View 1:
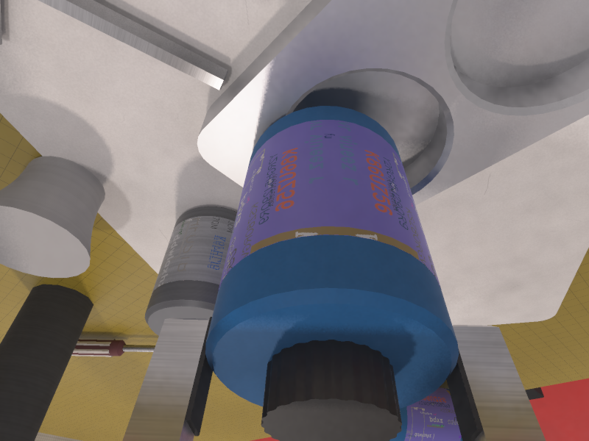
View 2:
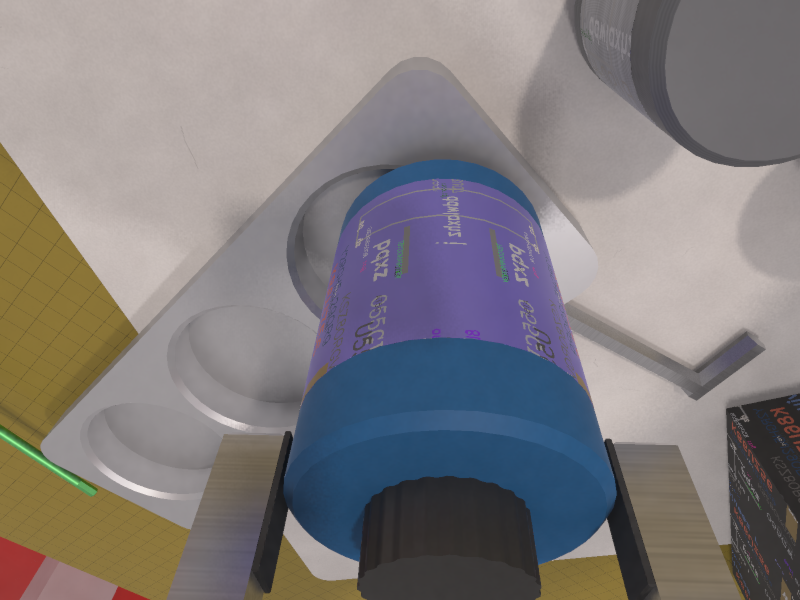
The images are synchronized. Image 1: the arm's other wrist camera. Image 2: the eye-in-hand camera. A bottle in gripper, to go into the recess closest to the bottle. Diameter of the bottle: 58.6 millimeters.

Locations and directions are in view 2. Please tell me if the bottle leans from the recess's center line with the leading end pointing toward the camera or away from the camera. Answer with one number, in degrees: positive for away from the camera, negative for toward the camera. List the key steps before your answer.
If it were straight, the bottle would be seen about 30° from end-on
It's seen about 36° from end-on
Its rear end leans 36 - 30 = 6° away from the camera, so its leading end points toward the camera
So: -6
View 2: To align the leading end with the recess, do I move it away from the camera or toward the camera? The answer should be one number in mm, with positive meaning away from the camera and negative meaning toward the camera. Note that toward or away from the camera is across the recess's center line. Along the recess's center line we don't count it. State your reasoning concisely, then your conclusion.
View 2: leading end at (439, 248), recess at (391, 266)
View 1: leading end at (323, 173), recess at (362, 151)
Let g be the gap along the axis, d the offset away from view 2's camera, and s the offset to the right in view 2
s ≈ 14.3 mm
In view 2 it looks -7.0 mm out along the axis: 0.53 g + 0.85 d - 0.07 s = -7.0
In view 1 it looks 6.2 mm out along the axis: 0.62 g - 0.76 d - 0.19 s = 6.2
Solving: g = 3.2 mm, d = -9.1 mm
So: 9.1
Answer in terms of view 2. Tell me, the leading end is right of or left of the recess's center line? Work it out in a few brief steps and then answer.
Leading end at (439, 248), recess at (391, 266)
Gap along the axis ≈ 3.2 mm
Pushed straight in, it lands at (439, 242)
Its miss has a component of 46.7 px right
Scale that way ≈ 3.26 px/mm
Offset = 46.7 / 3.26 = 14.3 mm
So: Right
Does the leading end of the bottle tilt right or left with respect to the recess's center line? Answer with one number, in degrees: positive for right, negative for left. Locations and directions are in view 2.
0
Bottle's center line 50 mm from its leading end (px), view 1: (326, 271)
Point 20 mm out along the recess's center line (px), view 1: (367, 187)
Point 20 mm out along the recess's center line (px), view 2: (387, 304)
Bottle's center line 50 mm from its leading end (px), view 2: (442, 380)
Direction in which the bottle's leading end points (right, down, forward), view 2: [0.04, -0.67, 0.74]
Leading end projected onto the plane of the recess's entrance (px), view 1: (323, 168)
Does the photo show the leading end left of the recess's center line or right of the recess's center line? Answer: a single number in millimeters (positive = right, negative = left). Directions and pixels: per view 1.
-15.5
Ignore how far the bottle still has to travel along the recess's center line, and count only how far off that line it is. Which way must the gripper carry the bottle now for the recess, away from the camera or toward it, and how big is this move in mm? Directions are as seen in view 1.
Toward the camera, 6.7 mm.
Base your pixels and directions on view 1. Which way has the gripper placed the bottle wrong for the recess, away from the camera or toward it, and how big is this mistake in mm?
Away from the camera, 6.7 mm.
